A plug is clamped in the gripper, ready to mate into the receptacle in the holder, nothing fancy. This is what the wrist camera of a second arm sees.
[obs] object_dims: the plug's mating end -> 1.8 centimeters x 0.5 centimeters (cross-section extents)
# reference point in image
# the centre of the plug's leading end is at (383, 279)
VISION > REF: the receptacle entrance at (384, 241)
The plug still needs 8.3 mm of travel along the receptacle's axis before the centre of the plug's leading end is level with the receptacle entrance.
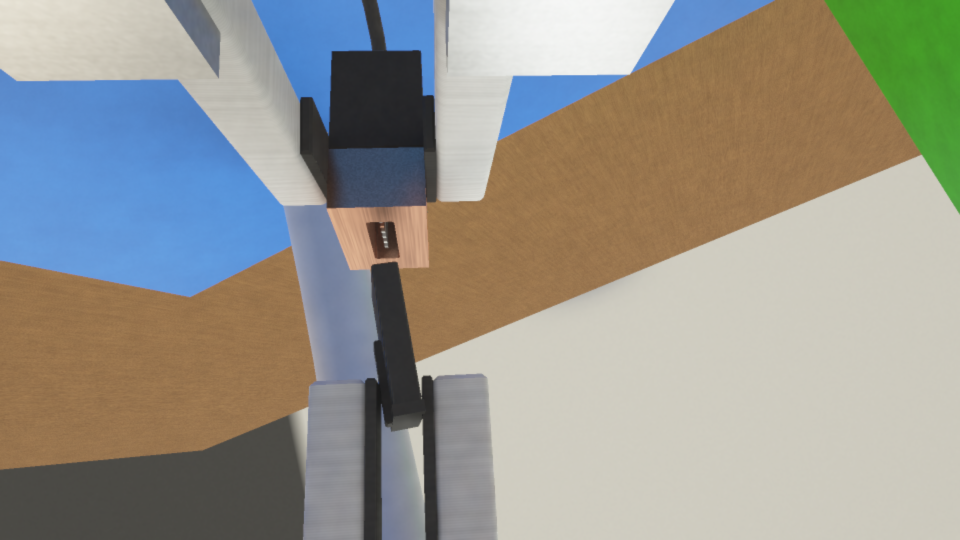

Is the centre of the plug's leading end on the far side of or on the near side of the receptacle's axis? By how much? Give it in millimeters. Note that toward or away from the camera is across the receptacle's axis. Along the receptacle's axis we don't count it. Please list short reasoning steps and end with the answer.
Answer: Leading end at (383, 279), receptacle at (384, 241)
Gap along the axis ≈ 8.3 mm
Pushed straight in, it lands at (383, 241)
Its miss has a component of 0.1 px to the near side
Scale that way ≈ 1.98 px/mm
Offset = 0.1 / 1.98 = 0.1 mm
So: near side, 0.1 mm

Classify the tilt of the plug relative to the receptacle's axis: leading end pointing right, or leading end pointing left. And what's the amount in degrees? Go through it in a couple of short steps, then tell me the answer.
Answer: Leading end at (383, 279)
20 mm back along its center line: (400, 378)
If it were straight, that would be at (384, 380)
The difference has a component of 15.9 px right
At about 5.42 px/mm, that's 15.9 / 5.42 = 2.9 mm
Its rear end leans asin(2.9 / 20) = 8° that way, so its leading end points left
So: left, 8°

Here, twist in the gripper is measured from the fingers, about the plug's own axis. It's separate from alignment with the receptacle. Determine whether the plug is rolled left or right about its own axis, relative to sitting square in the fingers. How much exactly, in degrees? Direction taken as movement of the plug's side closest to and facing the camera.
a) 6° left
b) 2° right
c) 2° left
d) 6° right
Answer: d

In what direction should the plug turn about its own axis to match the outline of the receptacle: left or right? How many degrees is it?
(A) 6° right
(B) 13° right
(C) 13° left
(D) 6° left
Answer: D
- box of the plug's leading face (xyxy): [370, 260, 397, 296]
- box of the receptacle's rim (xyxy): [365, 221, 400, 258]
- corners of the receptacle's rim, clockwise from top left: (365, 222), (394, 221), (400, 258), (375, 258)
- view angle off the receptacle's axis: 66°
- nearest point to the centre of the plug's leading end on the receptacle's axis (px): (384, 279)
